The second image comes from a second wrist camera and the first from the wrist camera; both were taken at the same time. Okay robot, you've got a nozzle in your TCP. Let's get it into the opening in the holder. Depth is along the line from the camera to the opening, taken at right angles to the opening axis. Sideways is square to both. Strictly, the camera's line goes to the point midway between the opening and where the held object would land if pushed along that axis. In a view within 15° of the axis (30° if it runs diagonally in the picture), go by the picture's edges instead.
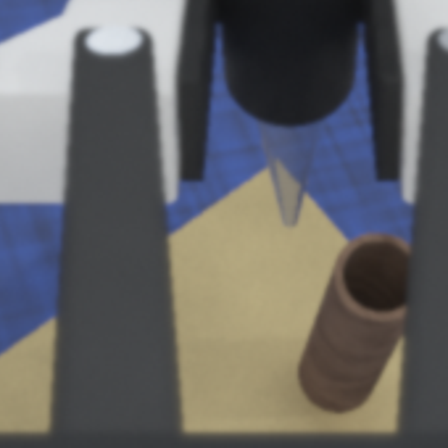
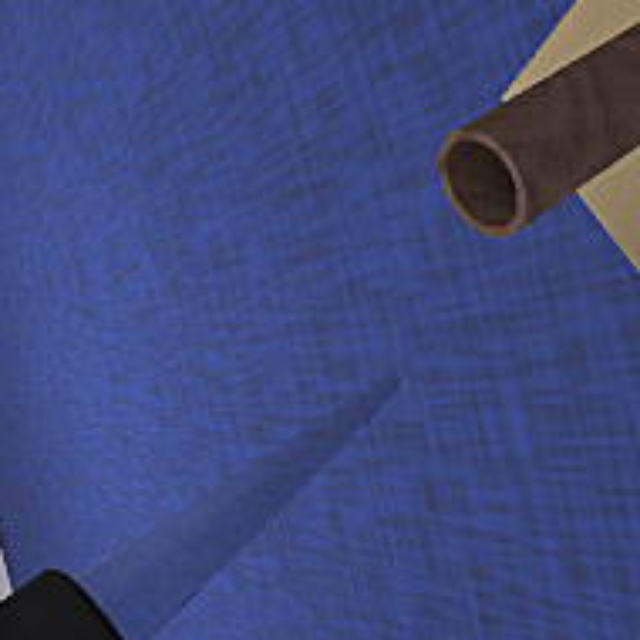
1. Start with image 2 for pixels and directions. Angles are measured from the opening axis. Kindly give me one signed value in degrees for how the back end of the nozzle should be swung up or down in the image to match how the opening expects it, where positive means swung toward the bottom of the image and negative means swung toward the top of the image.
-6°
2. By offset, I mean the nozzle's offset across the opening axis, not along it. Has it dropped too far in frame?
Yes
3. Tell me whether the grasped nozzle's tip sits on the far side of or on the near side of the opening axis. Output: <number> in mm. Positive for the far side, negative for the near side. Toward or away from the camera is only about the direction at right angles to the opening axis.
9
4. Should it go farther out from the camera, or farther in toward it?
Farther in toward the camera, 9 mm.
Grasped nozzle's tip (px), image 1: (289,221)
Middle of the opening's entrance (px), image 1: (380,276)
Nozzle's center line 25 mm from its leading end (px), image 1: (289,145)
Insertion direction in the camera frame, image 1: [-0.11, 0.53, 0.84]
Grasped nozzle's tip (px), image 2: (395,378)
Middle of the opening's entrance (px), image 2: (481,183)
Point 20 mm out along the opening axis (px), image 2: (363,257)
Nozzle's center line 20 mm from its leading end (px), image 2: (272,482)
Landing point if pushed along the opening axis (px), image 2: (506,300)
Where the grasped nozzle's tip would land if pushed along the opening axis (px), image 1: (275,272)
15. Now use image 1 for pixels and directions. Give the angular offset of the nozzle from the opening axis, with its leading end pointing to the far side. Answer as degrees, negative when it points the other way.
3
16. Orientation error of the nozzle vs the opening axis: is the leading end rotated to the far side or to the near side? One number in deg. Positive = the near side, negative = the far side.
-3
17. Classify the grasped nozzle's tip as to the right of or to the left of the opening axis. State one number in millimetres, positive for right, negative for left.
-15
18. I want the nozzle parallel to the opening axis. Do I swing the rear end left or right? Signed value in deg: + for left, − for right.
-6
